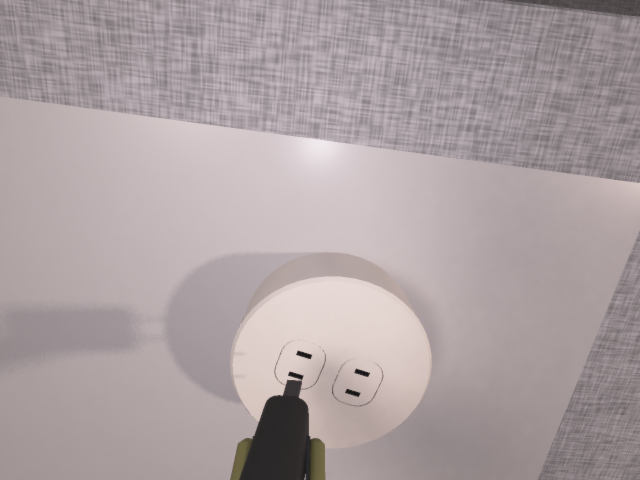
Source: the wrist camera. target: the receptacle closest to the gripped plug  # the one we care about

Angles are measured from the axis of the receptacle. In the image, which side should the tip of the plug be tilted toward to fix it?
Left
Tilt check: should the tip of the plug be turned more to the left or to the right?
left
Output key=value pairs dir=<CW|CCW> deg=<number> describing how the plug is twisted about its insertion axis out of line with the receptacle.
dir=CCW deg=20
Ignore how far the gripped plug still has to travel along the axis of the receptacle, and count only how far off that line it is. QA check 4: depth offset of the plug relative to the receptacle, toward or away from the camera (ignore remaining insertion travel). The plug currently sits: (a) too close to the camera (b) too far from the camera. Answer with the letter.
a
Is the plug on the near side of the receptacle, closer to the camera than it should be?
Yes
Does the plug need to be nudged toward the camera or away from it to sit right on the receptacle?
Away from it
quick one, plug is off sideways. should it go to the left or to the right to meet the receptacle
to the right
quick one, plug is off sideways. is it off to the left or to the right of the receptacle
to the left
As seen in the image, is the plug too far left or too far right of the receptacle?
Too far left
